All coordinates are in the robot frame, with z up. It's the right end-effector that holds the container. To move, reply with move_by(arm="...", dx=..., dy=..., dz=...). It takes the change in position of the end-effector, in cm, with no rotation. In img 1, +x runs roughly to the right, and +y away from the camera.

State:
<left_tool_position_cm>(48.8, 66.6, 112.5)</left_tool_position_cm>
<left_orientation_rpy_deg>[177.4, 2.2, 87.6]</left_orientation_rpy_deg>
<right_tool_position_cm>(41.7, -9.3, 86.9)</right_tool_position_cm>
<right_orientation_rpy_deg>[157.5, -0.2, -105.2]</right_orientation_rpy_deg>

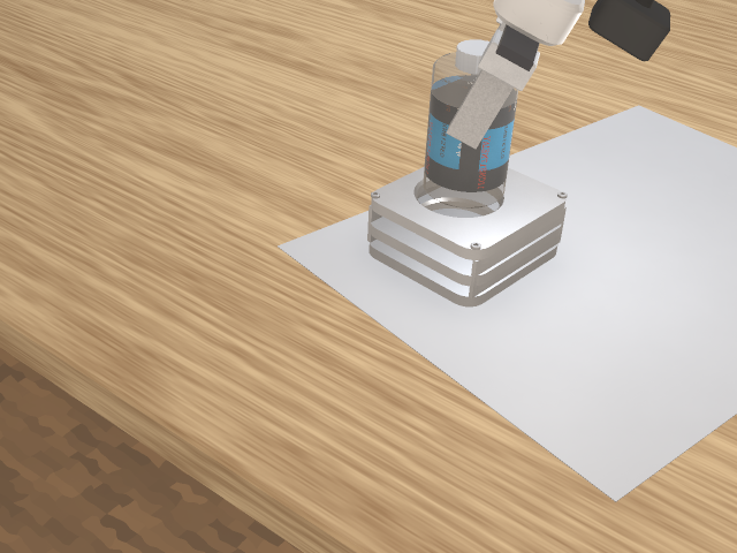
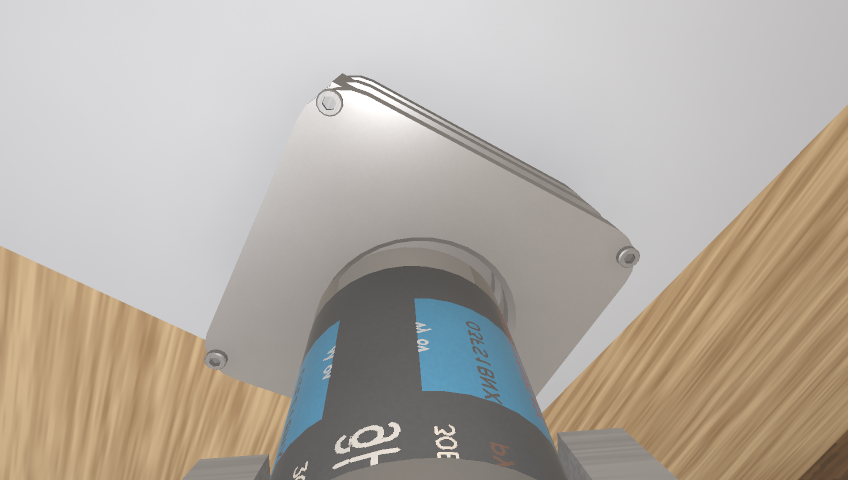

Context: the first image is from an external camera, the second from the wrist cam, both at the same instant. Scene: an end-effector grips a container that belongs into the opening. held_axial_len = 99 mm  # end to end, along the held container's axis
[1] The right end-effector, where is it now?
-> (41.7, -9.3, 86.9)
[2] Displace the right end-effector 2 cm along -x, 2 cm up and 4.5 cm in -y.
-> move_by(arm="right", dx=-2.0, dy=-4.5, dz=2.0)
